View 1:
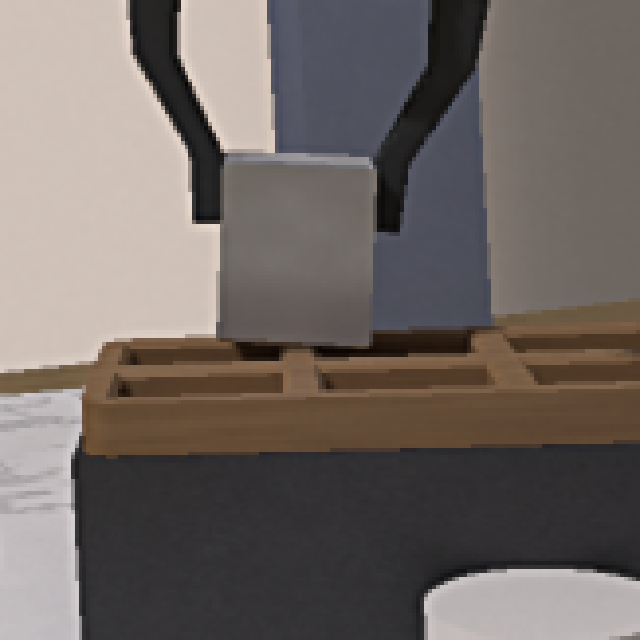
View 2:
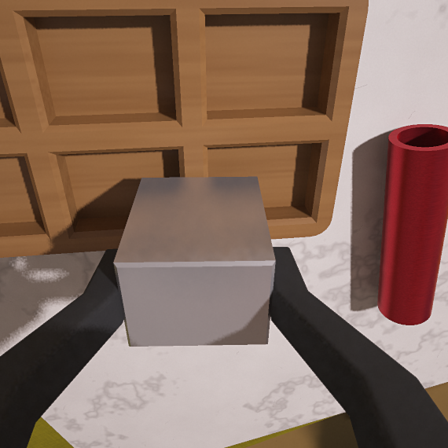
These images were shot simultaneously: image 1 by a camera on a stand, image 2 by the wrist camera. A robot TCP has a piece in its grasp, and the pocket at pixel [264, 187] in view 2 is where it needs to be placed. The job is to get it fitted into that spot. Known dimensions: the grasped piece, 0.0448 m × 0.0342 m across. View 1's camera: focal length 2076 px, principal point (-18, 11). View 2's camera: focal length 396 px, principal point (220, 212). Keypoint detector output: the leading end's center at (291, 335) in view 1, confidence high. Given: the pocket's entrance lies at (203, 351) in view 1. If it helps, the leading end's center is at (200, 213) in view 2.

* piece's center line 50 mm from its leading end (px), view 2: (197, 299)
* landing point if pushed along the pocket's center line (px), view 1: (291, 342)
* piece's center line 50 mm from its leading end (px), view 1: (297, 170)
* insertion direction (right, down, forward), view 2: [-0.11, -0.52, 0.85]
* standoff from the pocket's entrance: 2 mm

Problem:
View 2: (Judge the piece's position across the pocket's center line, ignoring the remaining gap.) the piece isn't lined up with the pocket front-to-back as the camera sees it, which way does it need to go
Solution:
forward, toward the camera

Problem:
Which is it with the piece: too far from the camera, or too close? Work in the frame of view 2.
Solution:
Too far from the camera, 3 mm.
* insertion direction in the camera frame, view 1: [0.06, 1.00, 0.01]
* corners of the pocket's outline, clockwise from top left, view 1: (131, 343), (279, 338), (281, 359), (124, 364)

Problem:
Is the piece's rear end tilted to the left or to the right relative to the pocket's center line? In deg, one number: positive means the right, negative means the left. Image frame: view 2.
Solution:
-5

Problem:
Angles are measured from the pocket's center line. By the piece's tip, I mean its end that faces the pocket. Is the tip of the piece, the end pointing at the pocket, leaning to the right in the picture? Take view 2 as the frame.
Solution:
Yes
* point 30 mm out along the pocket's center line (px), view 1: (198, 251)
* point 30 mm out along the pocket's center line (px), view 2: (281, 227)
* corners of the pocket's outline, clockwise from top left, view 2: (208, 149), (323, 144), (312, 219), (209, 226)

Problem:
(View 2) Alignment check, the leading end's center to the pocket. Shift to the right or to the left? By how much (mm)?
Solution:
right, 28 mm

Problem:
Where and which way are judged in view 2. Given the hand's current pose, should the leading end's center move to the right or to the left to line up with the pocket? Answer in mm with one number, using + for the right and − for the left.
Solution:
28
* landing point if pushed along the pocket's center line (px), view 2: (200, 210)
